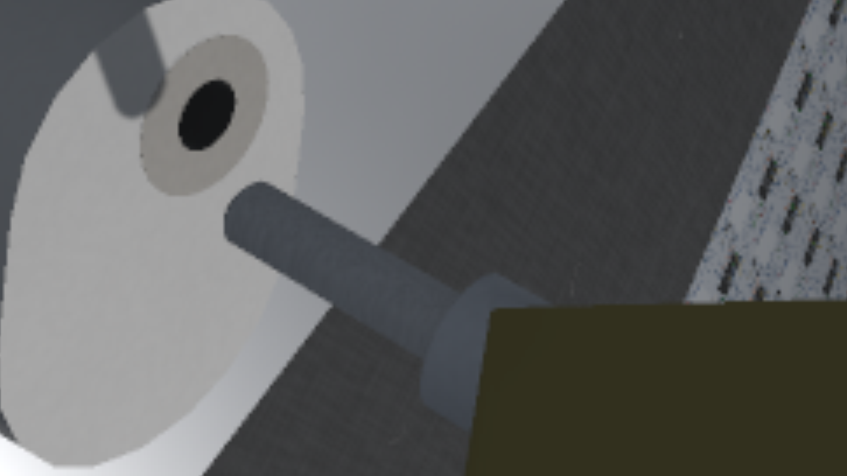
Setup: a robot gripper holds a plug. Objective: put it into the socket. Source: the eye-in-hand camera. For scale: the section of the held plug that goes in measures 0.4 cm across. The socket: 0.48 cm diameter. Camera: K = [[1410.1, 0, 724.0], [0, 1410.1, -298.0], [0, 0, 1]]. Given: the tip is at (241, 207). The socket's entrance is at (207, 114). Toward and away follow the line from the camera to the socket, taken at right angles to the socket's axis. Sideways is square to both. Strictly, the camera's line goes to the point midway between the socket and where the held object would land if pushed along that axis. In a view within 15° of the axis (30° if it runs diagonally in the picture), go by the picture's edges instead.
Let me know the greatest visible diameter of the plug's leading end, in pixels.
49 px
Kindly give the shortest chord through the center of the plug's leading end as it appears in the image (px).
25 px
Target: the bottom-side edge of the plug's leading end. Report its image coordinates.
(229, 228)
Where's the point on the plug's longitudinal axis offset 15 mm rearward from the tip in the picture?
(425, 316)
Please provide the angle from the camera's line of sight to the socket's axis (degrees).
48.3°
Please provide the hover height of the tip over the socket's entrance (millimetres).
6.5 mm
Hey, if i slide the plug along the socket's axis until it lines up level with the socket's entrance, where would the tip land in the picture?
(169, 176)
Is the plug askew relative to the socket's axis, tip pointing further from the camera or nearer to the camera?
Nearer
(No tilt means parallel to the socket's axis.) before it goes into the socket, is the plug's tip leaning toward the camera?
yes
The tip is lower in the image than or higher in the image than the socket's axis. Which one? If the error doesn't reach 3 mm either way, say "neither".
Lower
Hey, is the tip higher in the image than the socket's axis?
No
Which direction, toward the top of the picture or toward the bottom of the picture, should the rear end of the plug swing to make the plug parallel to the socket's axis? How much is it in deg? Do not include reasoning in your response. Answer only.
Up, 5.5°
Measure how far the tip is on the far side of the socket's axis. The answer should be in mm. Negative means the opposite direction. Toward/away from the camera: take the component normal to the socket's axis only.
-0.5
